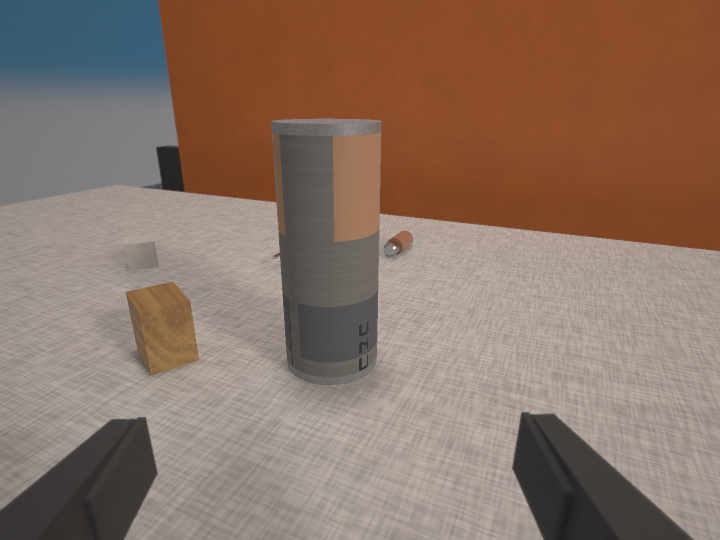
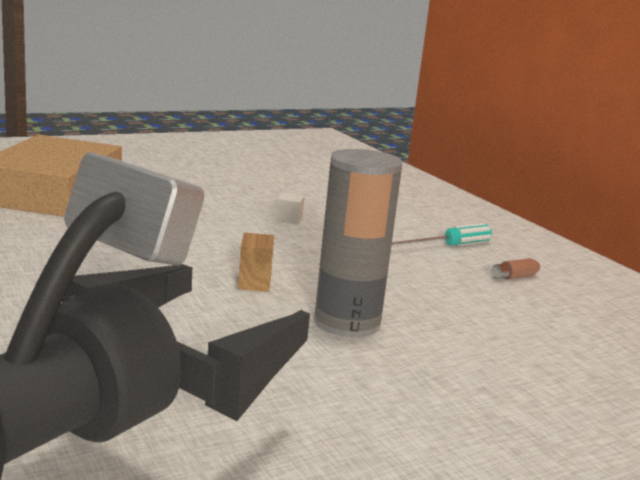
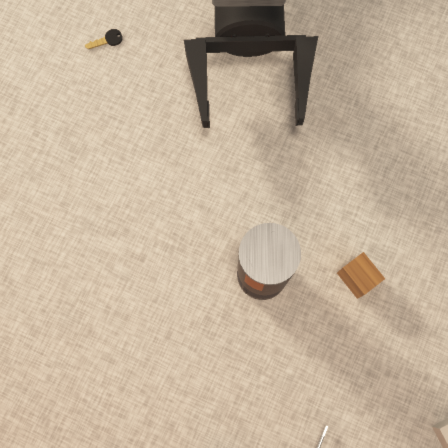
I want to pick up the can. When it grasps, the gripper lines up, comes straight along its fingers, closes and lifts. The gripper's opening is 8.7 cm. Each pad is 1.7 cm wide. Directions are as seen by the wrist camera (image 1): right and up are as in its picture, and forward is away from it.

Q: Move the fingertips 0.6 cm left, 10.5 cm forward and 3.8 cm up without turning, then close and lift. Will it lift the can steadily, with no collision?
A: No

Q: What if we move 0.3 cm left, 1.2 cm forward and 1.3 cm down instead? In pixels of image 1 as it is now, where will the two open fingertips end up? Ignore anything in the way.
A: (162, 474) and (488, 469)

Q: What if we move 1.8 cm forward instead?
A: (183, 419) and (493, 415)
